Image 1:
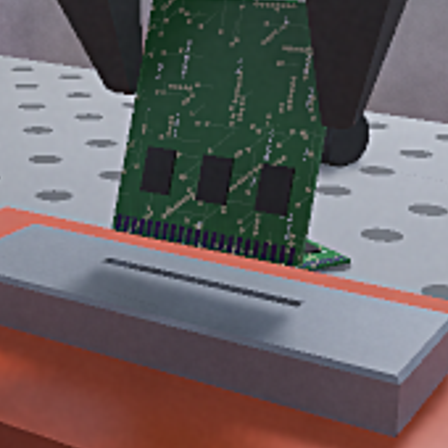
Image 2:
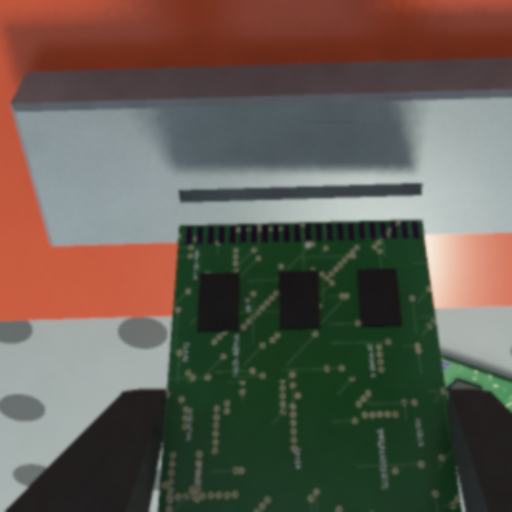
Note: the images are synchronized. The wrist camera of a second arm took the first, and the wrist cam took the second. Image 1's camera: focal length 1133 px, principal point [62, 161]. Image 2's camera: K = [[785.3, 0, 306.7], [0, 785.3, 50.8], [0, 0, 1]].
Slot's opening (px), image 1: [197, 281]
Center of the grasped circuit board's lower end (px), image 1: [201, 248]
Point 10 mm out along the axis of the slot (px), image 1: [199, 237]
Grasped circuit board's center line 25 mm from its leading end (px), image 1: [221, 134]
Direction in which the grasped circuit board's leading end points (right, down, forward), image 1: [-0.18, 0.98, -0.02]
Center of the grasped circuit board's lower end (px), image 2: [301, 223]
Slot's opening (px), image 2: [300, 192]
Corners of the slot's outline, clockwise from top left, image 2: [178, 190], [422, 182], [421, 195], [180, 202]
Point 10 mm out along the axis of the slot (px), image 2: [301, 230]
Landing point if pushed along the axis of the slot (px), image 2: [300, 197]
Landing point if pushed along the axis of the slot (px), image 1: [200, 279]
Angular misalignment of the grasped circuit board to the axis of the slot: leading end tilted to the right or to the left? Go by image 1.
Left
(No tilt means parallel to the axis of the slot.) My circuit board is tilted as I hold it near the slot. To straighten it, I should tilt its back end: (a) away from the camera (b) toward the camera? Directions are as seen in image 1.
b
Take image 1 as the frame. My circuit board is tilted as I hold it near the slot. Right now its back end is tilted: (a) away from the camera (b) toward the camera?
a
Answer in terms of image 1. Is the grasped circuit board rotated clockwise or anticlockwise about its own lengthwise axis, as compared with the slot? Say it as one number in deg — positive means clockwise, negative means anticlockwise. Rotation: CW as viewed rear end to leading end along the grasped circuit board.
2
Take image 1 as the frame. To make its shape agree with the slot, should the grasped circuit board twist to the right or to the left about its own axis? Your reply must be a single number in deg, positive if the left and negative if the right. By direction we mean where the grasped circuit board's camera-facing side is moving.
-2
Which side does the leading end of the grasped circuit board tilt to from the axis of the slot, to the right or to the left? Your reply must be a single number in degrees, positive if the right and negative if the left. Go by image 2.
-1
